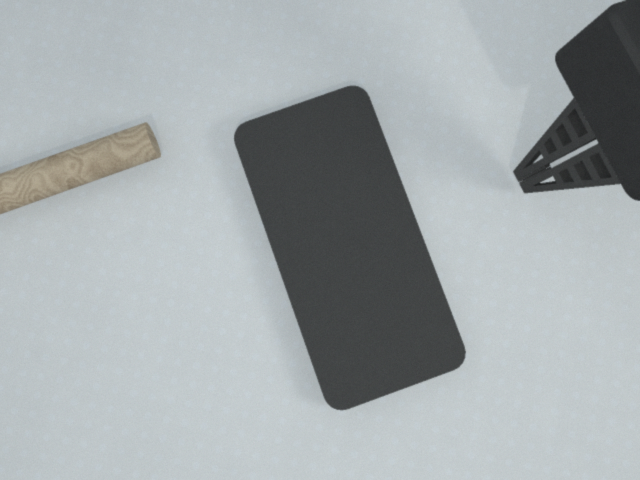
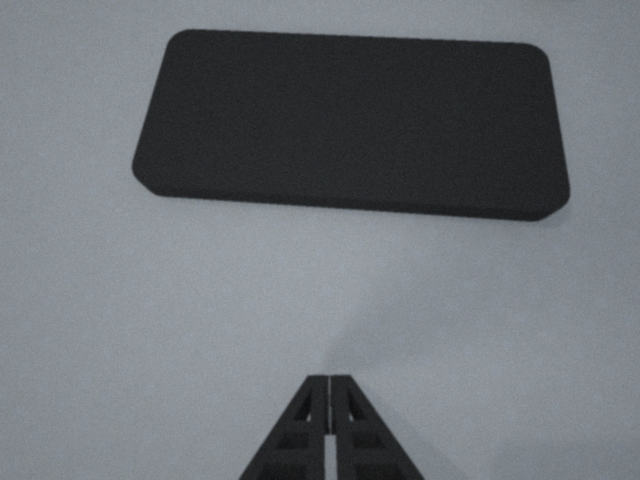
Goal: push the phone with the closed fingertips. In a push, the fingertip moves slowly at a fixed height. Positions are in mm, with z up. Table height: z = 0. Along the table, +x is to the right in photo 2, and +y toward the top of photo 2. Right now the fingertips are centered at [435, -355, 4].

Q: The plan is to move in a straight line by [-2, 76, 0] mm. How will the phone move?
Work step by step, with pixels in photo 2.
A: The push goes from [329, 382] to [320, 136].
In photo 2, it goes mostly up.
The center of mass is at [348, 117].
The push's line passes left of the center of mass.
Pushing up, left of the center of mass, turns it clockwise.
Answer: It slides, and turns clockwise by about 5° (seen from above).

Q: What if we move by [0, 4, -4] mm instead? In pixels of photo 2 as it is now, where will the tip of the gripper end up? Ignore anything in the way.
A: [329, 364]

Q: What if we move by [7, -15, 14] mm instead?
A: [365, 464]

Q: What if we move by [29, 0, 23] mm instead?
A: [478, 391]

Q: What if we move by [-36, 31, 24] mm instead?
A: [170, 244]
